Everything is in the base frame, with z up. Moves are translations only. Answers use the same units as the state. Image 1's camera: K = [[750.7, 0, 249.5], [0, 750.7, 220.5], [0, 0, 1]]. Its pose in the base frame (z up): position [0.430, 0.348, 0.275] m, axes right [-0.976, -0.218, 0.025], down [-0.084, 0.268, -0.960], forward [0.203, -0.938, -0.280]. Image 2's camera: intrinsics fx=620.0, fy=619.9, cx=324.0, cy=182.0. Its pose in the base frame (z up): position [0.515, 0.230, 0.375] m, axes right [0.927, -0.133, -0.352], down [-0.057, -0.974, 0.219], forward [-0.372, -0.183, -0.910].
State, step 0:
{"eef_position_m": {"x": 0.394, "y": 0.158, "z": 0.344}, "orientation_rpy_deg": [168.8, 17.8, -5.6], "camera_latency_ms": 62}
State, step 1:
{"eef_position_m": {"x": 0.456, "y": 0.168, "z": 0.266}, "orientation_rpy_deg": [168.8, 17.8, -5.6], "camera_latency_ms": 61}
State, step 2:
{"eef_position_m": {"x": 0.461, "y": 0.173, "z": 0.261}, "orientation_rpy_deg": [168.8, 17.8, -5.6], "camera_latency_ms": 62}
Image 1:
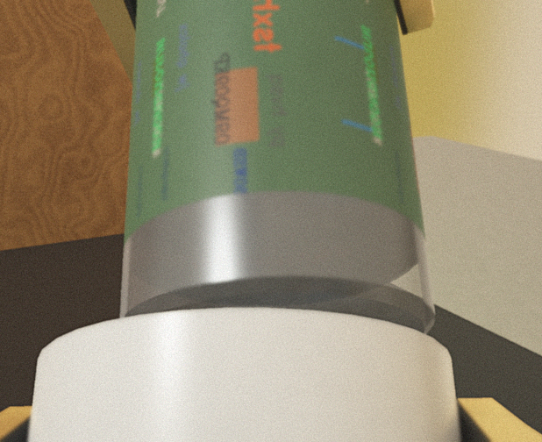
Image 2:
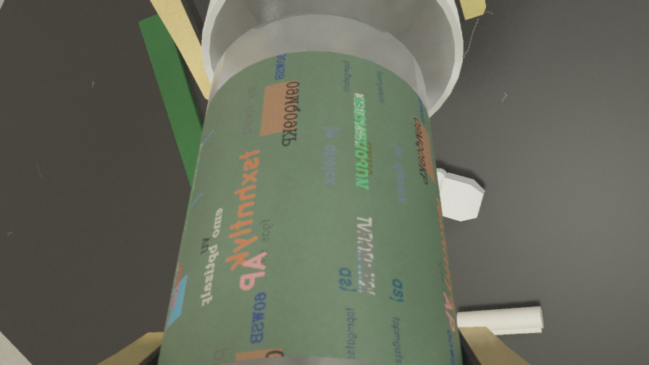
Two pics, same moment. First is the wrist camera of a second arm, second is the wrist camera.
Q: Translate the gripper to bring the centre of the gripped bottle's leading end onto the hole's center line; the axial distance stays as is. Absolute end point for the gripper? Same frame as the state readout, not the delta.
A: {"x": 0.466, "y": 0.177, "z": 0.263}
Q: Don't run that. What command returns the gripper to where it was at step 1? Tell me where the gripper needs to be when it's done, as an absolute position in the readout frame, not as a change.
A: {"x": 0.456, "y": 0.168, "z": 0.266}
